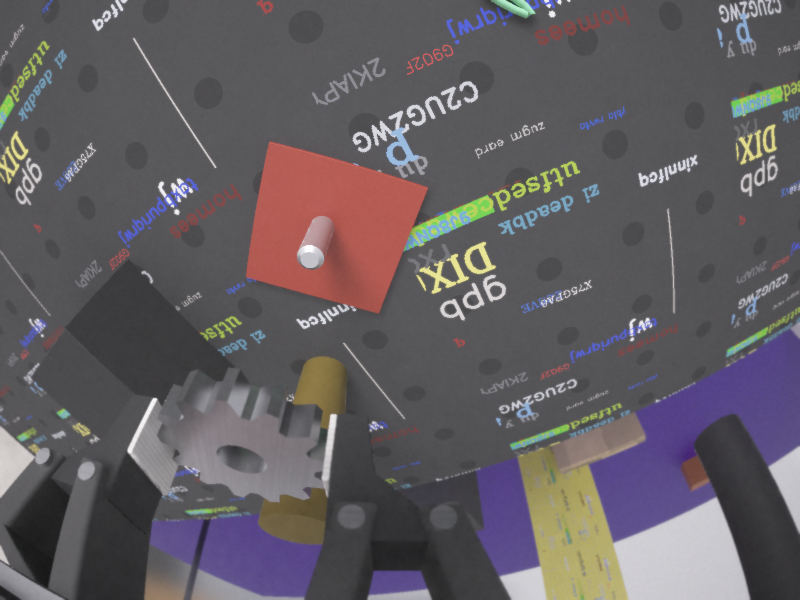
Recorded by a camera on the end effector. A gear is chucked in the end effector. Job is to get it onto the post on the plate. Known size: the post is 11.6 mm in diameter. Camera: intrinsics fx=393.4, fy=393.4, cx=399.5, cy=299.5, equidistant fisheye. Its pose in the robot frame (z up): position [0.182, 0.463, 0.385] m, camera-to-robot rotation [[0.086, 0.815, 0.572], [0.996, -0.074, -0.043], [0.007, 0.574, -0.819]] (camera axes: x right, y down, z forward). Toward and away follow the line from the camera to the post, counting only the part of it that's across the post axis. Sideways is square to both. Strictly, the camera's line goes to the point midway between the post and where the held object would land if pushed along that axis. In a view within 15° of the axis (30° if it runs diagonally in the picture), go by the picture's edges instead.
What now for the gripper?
Shift the gear 1.1 mm away from the viewer. Then guide it straight on.

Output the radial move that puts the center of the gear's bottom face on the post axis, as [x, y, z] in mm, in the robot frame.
[1.2, -0.2, 0.0]

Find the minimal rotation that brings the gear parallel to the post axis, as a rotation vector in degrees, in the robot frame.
[0, 0, 0]

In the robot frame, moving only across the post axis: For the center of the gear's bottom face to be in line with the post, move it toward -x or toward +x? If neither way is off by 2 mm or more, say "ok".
ok
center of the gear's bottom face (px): [250, 429]
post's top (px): [309, 260]
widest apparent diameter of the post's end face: 18 px
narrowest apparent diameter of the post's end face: 16 px
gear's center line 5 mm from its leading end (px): [245, 446]
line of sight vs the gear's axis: 57.5 deg
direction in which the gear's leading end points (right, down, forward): [-0.01, -0.57, 0.82]
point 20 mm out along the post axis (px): [299, 286]
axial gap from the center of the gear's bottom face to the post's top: 84.9 mm
